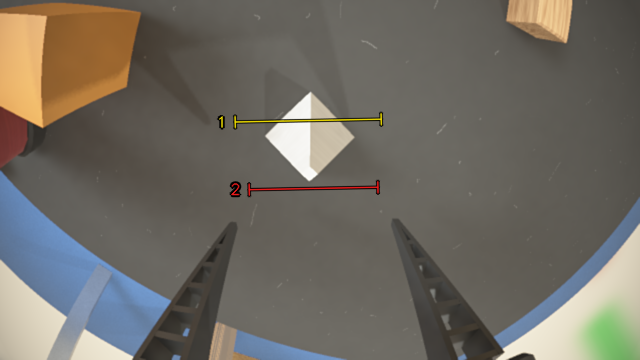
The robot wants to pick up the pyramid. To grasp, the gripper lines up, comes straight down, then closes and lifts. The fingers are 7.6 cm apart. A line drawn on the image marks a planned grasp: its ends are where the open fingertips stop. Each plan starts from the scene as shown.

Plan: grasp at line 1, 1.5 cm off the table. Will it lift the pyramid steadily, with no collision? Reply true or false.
false

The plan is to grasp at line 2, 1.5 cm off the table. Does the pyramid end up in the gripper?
No.

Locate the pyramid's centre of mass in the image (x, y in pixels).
(309, 144)
